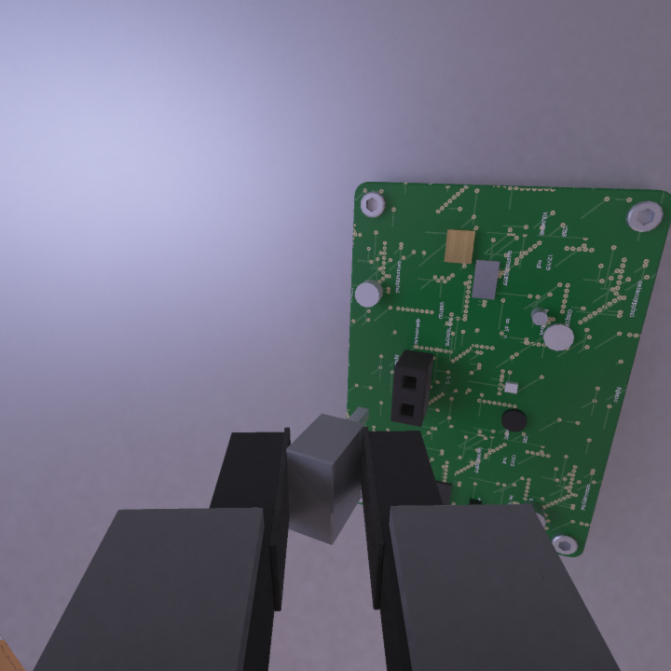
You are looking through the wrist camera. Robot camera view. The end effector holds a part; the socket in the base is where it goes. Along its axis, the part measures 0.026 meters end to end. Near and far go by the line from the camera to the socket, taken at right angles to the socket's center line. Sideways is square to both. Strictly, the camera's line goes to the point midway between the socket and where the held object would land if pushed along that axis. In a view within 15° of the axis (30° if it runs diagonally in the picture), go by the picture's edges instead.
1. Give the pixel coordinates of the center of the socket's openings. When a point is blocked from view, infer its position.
[408, 397]
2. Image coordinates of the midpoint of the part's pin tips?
[362, 428]
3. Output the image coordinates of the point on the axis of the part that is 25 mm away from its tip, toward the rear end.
[310, 496]
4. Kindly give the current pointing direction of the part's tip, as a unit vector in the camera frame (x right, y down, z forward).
[0.42, -0.29, 0.86]
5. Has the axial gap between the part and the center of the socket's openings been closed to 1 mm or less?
no
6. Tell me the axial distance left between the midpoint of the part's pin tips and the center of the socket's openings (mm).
20.7 mm
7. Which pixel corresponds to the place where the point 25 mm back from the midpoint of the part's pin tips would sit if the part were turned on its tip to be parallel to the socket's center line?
[322, 500]
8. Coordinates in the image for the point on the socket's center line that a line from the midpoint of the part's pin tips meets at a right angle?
[390, 437]
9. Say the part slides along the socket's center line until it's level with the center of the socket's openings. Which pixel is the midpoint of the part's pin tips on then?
[384, 390]
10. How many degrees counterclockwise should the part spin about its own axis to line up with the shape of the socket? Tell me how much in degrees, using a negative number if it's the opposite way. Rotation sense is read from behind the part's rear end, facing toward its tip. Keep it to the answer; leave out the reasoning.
0
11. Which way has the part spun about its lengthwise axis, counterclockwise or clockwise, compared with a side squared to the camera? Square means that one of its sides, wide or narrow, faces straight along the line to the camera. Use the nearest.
counterclockwise
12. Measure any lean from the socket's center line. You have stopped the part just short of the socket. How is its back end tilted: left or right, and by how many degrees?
Left, 5°
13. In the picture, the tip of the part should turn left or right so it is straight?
left
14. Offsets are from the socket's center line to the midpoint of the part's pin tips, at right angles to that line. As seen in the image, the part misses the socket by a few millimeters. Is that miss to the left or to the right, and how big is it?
To the left, 6.3 mm
